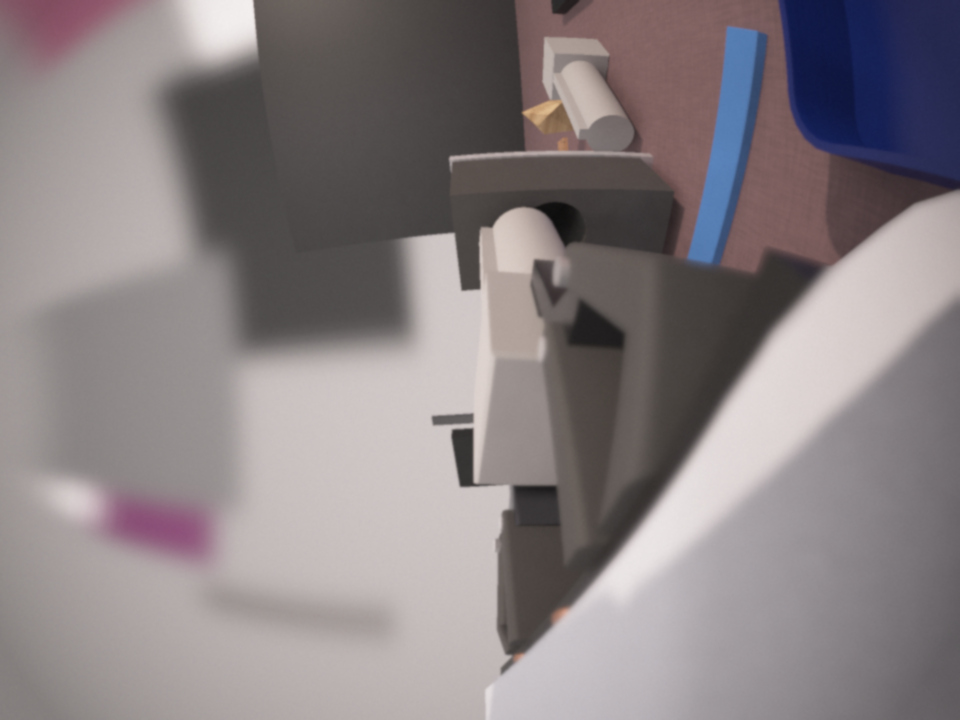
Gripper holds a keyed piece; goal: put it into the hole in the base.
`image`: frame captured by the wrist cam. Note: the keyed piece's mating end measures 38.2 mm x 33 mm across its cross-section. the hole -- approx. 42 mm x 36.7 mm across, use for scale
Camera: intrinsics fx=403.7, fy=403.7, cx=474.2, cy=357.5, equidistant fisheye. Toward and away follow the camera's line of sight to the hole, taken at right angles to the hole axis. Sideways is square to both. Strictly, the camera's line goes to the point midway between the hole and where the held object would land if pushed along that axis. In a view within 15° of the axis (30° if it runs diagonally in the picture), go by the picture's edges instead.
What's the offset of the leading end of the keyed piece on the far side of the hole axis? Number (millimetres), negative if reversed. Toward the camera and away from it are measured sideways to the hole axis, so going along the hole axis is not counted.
-7.1
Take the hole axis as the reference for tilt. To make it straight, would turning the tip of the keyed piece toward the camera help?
Yes
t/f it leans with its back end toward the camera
true
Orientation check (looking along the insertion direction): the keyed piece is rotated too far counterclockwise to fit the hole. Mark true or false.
False
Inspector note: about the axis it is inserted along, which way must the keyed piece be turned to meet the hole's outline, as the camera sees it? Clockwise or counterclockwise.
counterclockwise
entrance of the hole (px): (553, 232)
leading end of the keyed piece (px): (523, 238)
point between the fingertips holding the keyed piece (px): (556, 356)
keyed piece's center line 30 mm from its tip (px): (530, 263)
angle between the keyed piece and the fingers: 0 deg
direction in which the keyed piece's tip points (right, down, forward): [0.00, -0.62, 0.79]
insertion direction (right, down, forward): [-0.03, -0.73, 0.68]
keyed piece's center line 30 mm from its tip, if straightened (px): (531, 272)
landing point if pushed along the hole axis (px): (521, 230)
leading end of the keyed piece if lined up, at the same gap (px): (556, 241)
